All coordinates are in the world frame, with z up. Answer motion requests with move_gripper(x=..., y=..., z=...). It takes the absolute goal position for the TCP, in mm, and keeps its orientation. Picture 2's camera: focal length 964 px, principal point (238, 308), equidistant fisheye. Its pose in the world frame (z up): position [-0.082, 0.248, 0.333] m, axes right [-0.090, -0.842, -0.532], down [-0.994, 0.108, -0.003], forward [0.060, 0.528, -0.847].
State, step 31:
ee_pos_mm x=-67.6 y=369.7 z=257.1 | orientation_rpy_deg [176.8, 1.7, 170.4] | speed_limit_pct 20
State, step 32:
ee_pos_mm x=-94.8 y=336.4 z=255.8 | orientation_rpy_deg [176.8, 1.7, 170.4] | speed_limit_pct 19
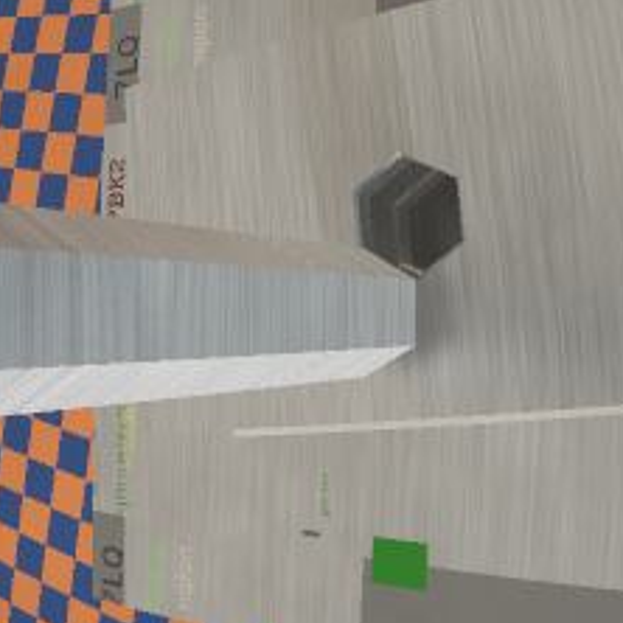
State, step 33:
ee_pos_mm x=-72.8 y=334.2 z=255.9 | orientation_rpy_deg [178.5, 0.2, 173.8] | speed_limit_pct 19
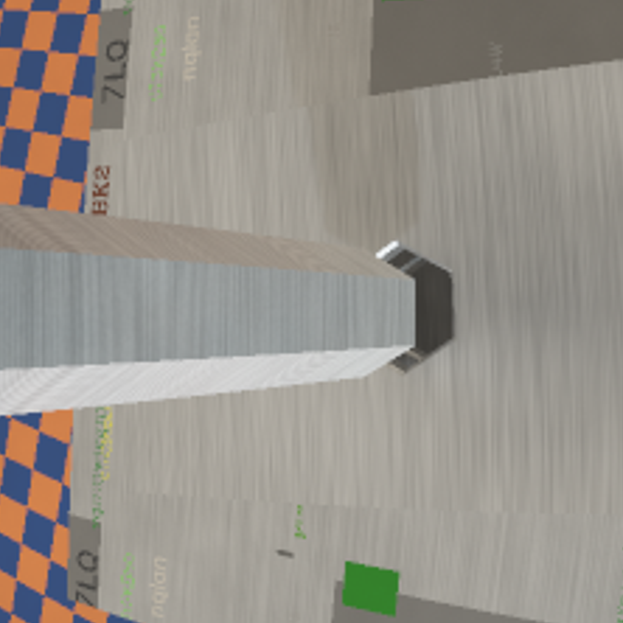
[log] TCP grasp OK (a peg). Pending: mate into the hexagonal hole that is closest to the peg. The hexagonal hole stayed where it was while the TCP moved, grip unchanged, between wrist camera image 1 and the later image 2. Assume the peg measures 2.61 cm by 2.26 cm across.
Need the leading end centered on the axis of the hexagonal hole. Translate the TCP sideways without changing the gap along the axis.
move_gripper(x=-72.1, y=331.2, z=255.9)
